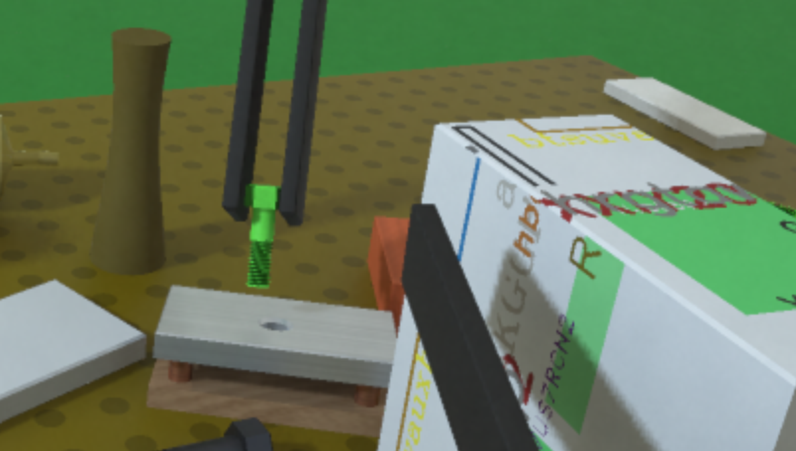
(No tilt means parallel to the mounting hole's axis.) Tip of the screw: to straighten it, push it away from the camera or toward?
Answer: Away
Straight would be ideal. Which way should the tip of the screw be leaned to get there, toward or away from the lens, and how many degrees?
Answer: Away from the lens, 12.4°
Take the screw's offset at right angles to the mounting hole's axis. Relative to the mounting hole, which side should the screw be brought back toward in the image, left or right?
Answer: Right
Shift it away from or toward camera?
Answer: Toward
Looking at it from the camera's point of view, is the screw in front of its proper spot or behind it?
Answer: behind
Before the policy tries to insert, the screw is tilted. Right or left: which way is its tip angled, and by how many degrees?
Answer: Right, 2.1 degrees
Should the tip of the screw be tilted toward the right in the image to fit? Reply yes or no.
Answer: no
